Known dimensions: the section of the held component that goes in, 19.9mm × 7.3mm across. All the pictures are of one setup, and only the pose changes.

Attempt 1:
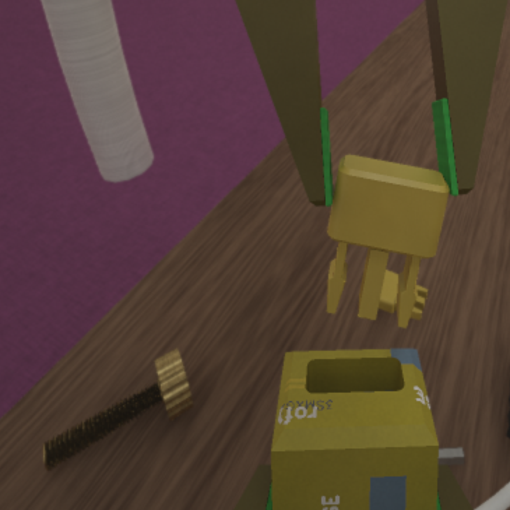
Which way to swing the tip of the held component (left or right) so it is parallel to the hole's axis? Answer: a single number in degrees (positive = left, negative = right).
-10

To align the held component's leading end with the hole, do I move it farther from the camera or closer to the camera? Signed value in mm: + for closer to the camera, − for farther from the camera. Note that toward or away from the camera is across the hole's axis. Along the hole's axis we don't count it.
4.4

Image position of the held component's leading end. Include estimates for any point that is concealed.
x=366, y=308

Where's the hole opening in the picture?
x=354, y=374

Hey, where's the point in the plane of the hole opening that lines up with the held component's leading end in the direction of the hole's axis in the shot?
x=366, y=358

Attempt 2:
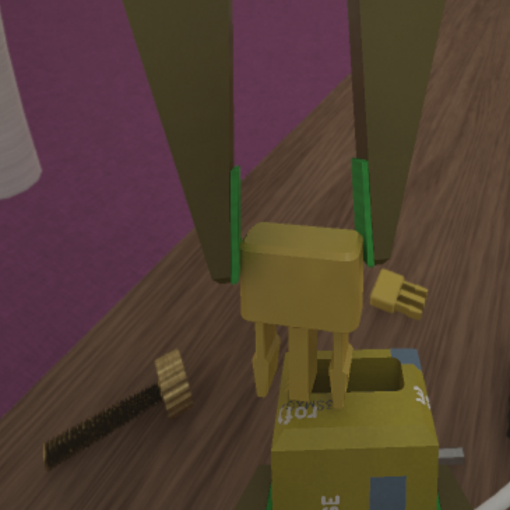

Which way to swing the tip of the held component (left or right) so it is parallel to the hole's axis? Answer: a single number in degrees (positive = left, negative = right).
0

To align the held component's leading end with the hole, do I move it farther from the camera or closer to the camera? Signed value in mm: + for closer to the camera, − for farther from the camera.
-4.5

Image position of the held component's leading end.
x=303, y=386

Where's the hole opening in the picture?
x=354, y=374

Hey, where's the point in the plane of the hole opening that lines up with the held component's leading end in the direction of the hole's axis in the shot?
x=303, y=395

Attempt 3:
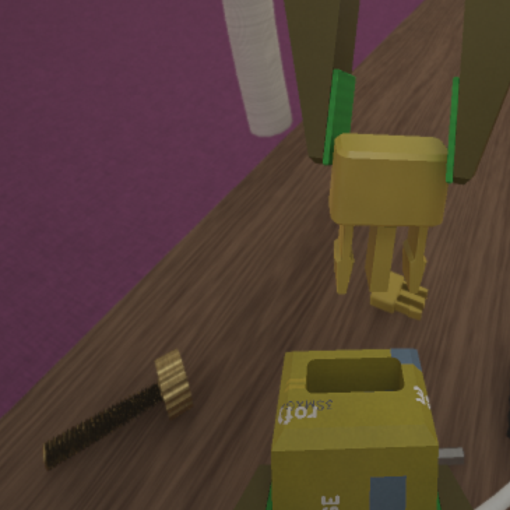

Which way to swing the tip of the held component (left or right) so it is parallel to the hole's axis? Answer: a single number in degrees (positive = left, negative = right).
-6

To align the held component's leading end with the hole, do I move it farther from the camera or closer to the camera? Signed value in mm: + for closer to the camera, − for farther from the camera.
4.1

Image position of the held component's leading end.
x=375, y=281

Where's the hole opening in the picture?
x=354, y=374

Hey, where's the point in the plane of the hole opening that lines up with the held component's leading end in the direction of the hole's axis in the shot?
x=374, y=359

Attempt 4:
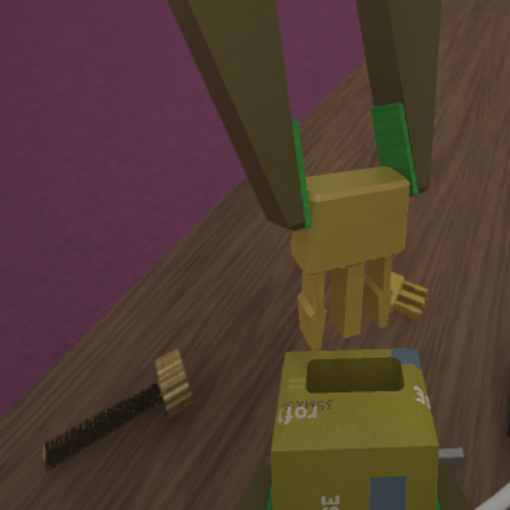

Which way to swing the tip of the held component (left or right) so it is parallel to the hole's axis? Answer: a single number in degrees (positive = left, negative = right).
-3

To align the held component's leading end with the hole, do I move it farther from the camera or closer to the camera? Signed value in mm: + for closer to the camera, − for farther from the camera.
0.0

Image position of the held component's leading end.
x=344, y=326

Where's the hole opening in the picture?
x=354, y=374

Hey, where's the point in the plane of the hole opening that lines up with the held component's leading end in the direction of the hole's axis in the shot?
x=343, y=374

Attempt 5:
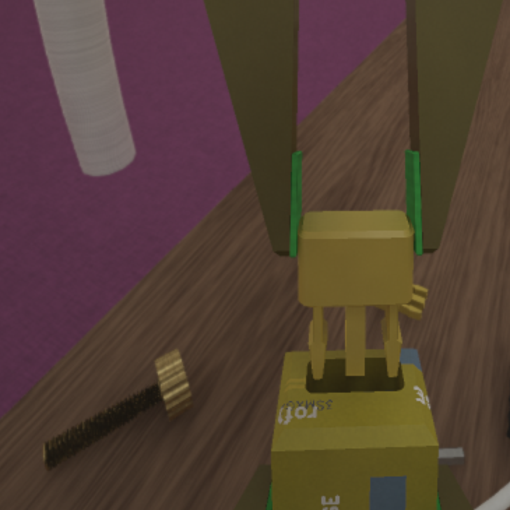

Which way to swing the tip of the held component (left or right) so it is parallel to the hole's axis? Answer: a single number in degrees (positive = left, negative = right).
0

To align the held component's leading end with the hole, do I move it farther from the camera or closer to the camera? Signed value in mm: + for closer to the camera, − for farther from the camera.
0.0

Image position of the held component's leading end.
x=354, y=363

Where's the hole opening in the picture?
x=354, y=374

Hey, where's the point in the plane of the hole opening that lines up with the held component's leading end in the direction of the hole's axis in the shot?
x=354, y=374

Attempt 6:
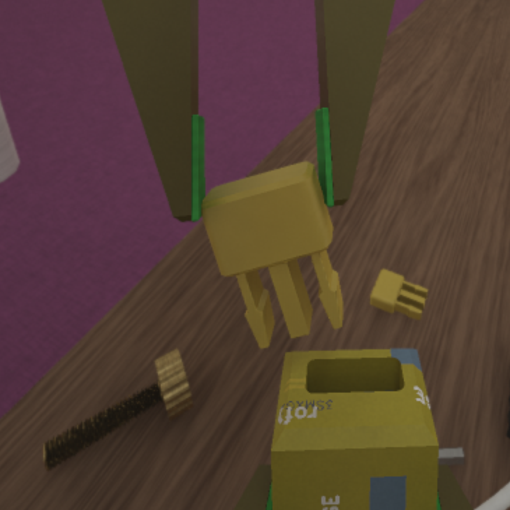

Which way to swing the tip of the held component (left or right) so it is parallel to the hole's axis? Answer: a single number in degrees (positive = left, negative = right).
16

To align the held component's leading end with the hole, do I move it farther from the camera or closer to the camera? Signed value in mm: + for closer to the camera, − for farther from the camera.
-0.2

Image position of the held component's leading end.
x=303, y=325

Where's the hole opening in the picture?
x=354, y=374

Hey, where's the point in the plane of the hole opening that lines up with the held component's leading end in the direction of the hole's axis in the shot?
x=303, y=377

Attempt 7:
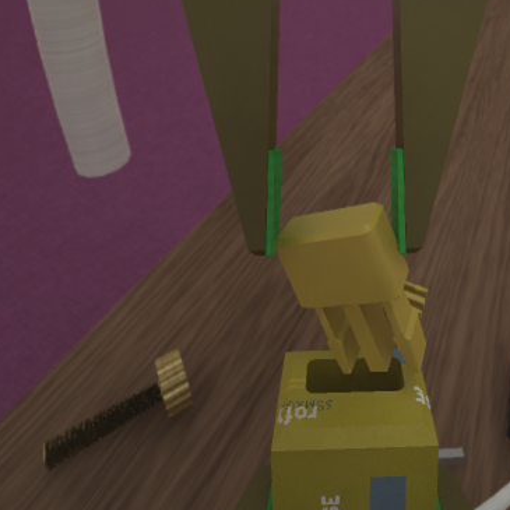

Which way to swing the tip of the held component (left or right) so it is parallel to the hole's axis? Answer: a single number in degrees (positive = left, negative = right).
22

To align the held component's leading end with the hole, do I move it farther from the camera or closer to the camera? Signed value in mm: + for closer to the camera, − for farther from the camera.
-1.7

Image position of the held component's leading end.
x=384, y=358

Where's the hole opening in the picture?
x=354, y=374

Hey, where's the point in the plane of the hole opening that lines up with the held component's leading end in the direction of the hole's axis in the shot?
x=384, y=382

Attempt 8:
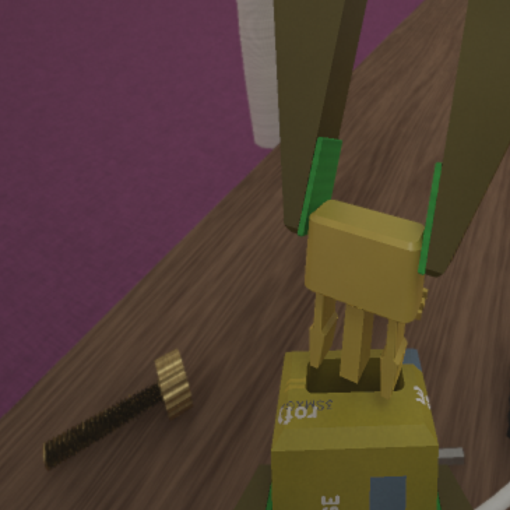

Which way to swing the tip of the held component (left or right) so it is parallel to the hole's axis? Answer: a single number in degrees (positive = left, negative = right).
-5

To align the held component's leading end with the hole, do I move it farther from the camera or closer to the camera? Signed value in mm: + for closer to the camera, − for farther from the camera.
-3.3

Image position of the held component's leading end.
x=354, y=368

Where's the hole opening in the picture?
x=354, y=374

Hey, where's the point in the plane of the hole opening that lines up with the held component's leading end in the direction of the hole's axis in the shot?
x=354, y=387
